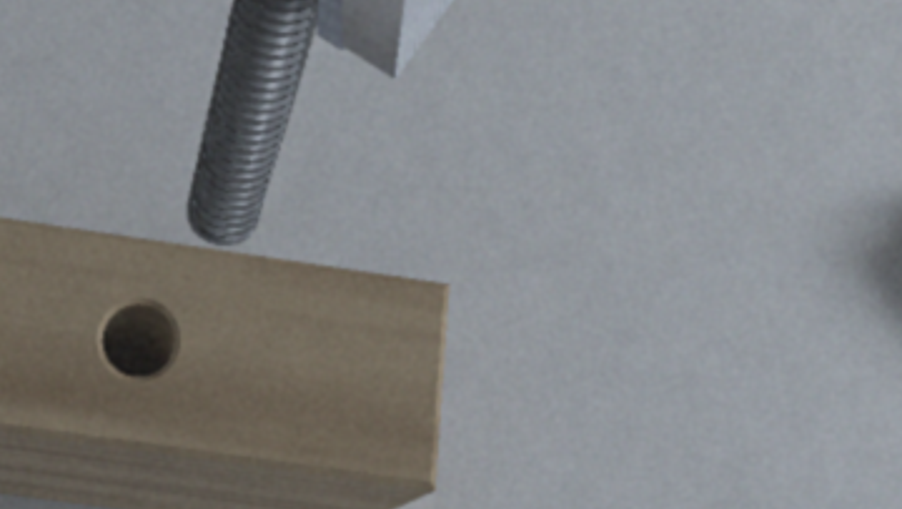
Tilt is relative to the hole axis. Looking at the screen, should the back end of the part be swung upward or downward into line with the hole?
downward

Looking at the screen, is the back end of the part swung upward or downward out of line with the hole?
upward

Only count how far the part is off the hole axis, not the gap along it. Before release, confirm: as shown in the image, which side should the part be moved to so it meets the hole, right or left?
Left

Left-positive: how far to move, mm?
5.2 mm

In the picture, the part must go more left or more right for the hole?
More left

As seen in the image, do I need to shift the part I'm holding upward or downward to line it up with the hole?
downward
